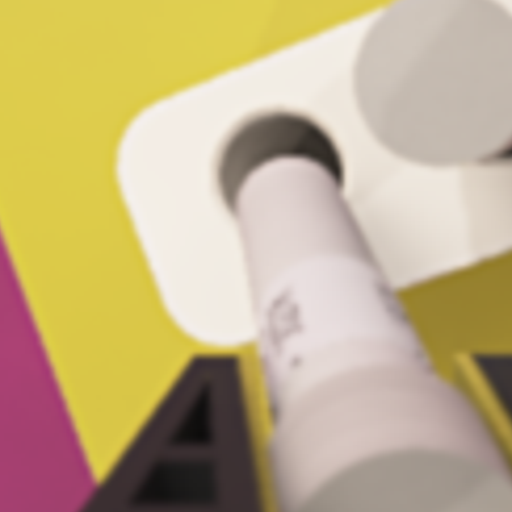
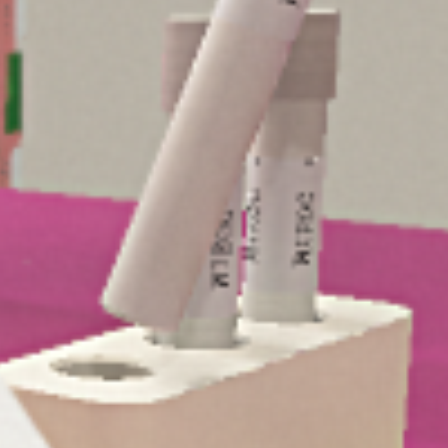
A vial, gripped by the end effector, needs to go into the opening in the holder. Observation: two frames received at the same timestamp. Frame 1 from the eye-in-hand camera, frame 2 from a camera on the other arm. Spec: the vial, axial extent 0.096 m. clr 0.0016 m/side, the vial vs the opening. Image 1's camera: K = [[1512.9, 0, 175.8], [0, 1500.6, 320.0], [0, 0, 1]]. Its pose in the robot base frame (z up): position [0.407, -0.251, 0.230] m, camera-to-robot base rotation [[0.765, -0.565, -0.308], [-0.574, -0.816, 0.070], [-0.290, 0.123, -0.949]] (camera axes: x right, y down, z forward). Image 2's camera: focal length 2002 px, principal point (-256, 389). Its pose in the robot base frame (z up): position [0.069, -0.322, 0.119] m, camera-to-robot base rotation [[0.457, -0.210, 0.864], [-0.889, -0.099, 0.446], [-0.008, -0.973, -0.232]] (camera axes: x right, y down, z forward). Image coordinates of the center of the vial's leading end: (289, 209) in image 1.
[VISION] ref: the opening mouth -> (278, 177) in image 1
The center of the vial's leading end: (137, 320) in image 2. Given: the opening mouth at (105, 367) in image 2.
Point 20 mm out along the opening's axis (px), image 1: (237, 183)
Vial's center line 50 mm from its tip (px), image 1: (331, 334)
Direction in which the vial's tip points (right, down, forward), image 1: [0.00, -0.29, 0.96]
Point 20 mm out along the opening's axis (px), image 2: (109, 242)
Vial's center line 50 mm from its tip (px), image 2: (259, 13)
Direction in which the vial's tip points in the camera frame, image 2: [-0.32, 0.92, 0.24]
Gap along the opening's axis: 8 mm
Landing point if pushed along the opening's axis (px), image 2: (135, 369)
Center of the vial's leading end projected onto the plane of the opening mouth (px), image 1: (304, 205)

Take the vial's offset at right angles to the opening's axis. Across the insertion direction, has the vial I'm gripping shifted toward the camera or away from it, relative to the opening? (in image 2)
It has shifted toward the camera.

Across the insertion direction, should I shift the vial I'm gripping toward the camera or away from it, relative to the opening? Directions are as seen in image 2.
I should shift it away from the camera.

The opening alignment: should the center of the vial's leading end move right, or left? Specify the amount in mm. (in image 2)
Left, 5 mm

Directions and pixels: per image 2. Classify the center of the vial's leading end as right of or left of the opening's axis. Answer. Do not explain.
Right

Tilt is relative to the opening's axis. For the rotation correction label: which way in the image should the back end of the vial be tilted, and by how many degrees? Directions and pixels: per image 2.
Left, 19°

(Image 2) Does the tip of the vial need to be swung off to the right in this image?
Yes.

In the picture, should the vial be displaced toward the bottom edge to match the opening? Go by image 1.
No

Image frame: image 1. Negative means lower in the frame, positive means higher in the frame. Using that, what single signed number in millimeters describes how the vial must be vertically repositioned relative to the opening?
+3 mm

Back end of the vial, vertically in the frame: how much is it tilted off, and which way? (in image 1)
9°, down
